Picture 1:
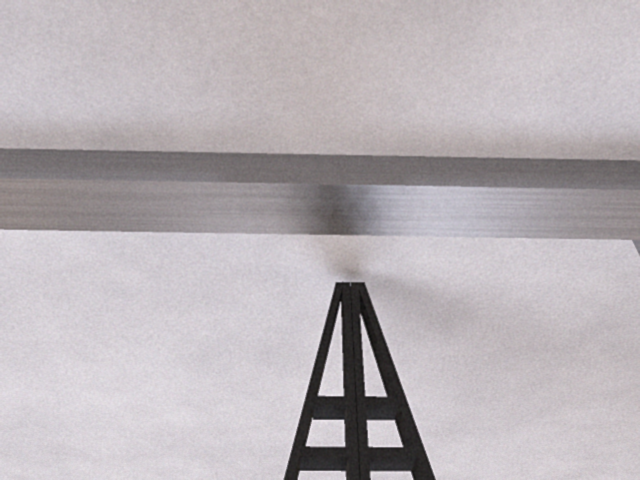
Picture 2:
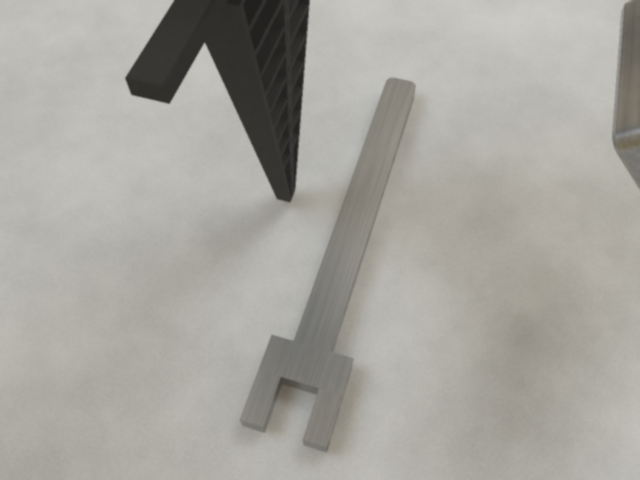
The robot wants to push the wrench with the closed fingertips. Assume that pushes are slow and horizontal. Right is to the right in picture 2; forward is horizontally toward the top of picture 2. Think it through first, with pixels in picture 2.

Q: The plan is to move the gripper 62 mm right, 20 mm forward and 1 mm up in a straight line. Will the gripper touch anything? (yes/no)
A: Path of the gripper's tip: (286, 194) to (430, 154)
Height above the table: 4 mm to 5 mm
After 27 mm, a finger hits the wrench at (353, 174).
Answer: yes
